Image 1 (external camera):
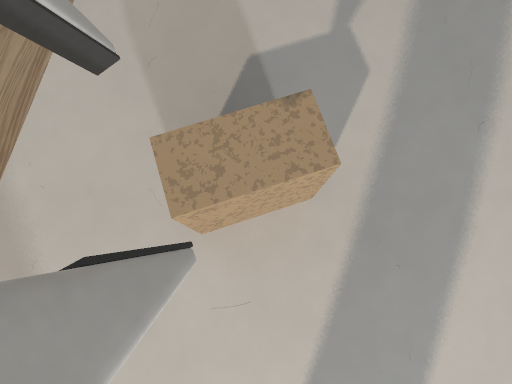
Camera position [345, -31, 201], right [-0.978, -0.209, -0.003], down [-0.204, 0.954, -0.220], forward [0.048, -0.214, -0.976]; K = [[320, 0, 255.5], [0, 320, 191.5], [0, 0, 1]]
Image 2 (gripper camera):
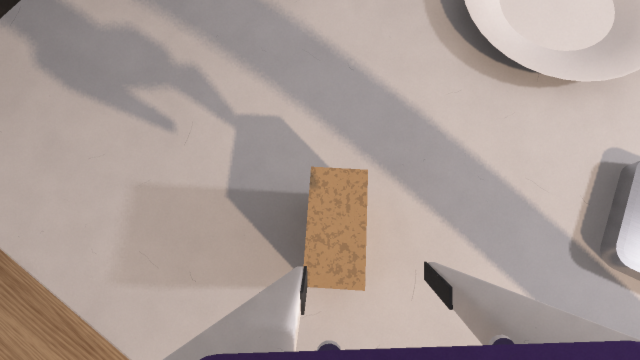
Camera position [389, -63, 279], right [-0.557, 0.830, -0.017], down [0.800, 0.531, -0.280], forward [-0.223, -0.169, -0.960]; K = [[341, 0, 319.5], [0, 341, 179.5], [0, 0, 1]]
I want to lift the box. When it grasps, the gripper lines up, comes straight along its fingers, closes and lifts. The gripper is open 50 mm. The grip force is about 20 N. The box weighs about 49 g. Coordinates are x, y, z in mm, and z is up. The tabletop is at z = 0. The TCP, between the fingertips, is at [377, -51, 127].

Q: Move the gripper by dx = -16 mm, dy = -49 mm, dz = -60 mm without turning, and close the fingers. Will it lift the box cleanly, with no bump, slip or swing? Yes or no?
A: No
